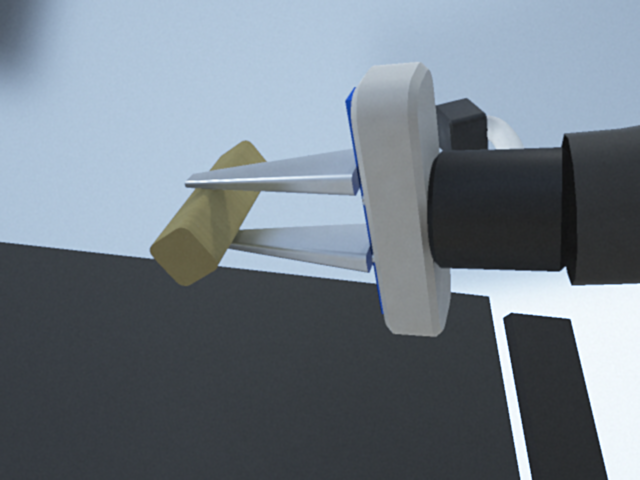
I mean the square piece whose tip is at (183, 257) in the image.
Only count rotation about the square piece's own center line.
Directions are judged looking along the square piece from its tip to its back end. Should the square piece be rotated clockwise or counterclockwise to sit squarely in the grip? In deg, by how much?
27.1° clockwise

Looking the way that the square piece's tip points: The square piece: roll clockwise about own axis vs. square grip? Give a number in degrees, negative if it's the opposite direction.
27.1

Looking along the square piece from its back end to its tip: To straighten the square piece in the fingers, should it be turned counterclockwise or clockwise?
Counterclockwise
